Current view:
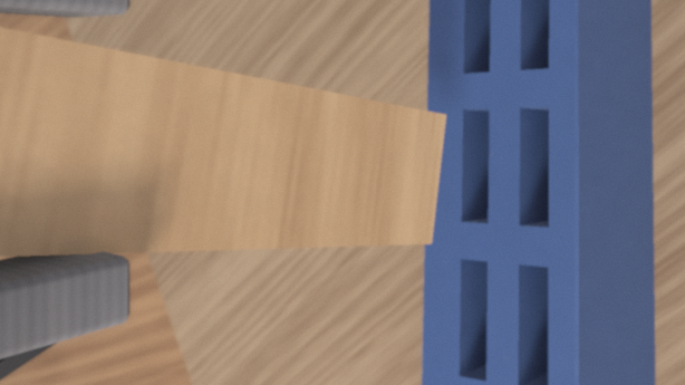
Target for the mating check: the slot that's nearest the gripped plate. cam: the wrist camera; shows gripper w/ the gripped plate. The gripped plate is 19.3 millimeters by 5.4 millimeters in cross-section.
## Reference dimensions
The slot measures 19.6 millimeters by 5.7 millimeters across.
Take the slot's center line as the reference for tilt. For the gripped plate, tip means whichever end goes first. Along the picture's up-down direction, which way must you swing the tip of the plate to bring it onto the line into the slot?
Upward
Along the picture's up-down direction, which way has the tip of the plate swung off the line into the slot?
Downward
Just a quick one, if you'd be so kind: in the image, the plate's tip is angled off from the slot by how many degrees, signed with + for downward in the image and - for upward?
+5°
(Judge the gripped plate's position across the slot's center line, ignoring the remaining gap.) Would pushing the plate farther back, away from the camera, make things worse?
No
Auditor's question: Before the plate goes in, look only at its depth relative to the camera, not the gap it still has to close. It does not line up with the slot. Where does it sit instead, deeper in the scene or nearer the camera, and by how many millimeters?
Nearer the camera, 3 mm
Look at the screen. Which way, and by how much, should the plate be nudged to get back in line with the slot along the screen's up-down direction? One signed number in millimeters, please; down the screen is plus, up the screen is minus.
-2 mm
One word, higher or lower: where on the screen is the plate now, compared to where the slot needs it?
lower
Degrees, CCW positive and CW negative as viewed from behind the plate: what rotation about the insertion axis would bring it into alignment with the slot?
3°
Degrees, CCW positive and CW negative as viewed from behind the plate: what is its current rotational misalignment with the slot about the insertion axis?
-3°
